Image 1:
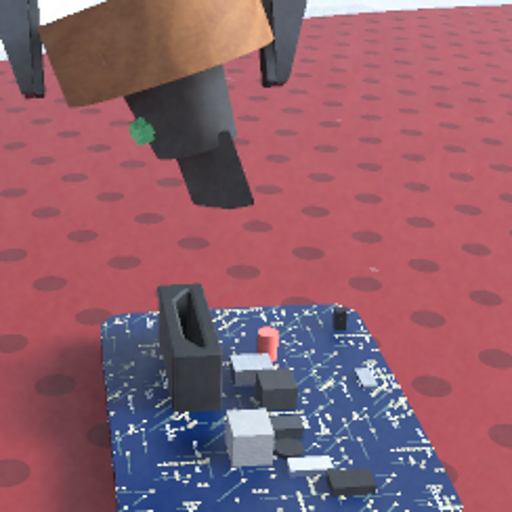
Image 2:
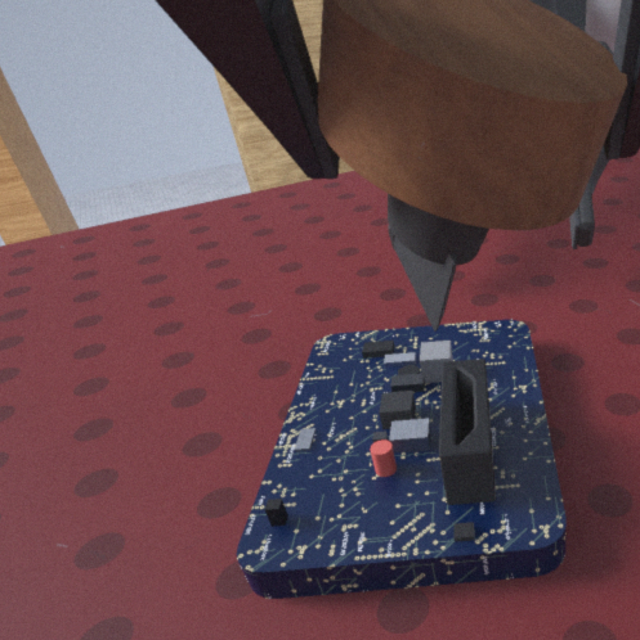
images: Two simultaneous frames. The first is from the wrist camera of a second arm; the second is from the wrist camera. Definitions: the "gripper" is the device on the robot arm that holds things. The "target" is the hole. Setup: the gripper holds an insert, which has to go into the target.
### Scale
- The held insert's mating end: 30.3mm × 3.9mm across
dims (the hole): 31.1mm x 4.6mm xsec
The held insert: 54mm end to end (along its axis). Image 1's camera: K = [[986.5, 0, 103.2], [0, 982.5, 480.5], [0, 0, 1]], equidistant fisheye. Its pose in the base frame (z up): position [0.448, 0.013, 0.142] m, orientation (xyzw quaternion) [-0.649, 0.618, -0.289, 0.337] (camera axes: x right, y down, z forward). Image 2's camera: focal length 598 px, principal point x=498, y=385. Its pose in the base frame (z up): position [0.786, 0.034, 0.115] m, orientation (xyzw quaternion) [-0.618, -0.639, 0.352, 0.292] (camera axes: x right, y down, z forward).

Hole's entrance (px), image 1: x=188, y=316
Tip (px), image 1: x=217, y=204
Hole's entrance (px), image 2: x=464, y=401
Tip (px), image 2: x=421, y=287
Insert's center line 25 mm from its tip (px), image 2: x=443, y=184
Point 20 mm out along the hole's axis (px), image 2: x=456, y=332
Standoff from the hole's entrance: 31.0 mm
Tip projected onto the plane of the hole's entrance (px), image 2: x=438, y=398
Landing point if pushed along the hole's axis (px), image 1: x=215, y=319
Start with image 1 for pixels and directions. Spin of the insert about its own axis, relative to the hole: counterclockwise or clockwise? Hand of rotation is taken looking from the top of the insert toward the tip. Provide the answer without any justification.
Counterclockwise
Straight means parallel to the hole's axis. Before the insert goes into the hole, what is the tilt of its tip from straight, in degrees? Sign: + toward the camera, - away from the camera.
+8°
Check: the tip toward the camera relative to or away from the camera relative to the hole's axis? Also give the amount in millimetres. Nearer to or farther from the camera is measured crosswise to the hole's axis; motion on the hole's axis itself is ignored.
1.0 mm toward
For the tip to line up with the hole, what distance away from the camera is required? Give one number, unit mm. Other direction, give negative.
+1.0
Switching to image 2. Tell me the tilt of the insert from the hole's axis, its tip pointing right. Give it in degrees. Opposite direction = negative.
-17
